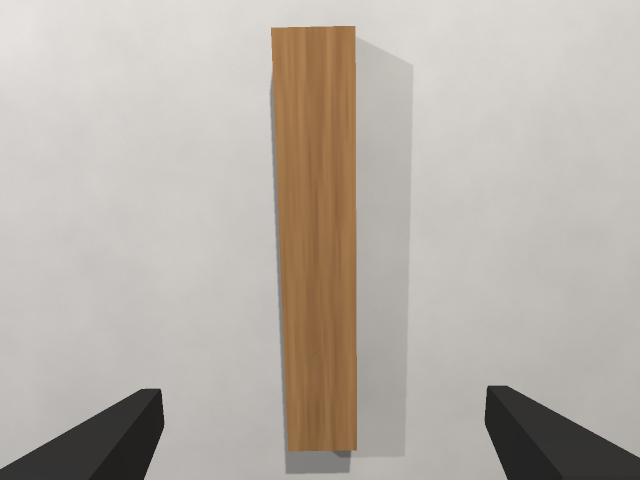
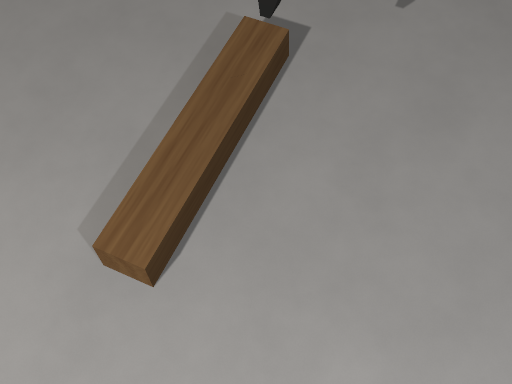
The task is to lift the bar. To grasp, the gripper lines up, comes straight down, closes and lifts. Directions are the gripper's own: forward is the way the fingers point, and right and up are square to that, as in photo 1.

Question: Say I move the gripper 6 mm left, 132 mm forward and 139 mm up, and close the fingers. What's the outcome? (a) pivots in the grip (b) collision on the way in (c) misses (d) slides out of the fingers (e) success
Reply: c

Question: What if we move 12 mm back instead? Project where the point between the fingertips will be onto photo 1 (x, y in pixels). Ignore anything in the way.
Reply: (324, 429)

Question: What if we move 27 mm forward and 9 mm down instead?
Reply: (323, 387)

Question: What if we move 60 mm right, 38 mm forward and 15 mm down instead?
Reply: (479, 384)

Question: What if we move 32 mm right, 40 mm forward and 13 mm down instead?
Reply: (405, 378)

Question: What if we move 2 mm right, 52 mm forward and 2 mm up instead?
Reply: (328, 331)

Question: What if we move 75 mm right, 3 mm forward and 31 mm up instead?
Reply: (574, 307)

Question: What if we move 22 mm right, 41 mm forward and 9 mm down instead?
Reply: (380, 368)
